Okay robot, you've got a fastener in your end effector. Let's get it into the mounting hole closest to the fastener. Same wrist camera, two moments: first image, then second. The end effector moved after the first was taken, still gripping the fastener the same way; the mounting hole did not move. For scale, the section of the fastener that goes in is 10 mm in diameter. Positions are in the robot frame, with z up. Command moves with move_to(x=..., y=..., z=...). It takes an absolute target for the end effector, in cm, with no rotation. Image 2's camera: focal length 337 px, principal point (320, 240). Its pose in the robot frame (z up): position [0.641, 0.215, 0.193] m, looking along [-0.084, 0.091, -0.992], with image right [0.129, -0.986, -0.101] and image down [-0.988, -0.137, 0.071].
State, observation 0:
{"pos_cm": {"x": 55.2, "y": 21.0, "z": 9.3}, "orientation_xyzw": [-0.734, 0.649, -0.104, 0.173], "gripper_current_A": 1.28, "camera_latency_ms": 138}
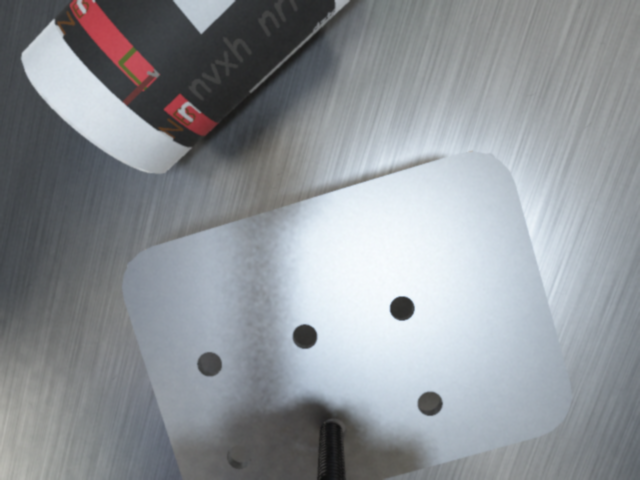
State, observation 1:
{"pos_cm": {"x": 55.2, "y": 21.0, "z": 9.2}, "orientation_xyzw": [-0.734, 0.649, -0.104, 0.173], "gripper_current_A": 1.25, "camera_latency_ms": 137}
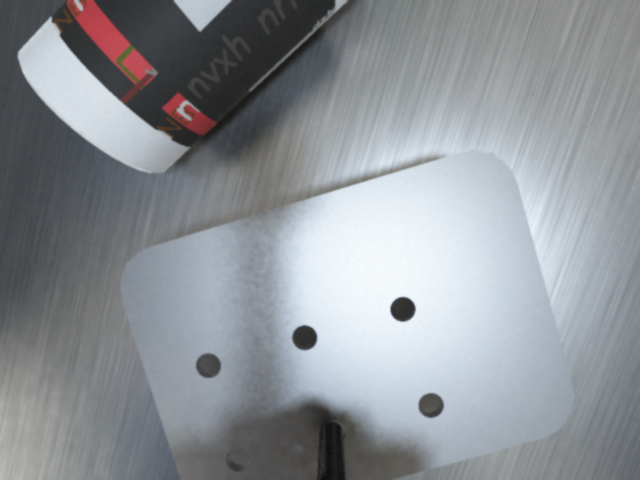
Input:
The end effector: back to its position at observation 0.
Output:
move_to(x=55.2, y=21.0, z=9.3)
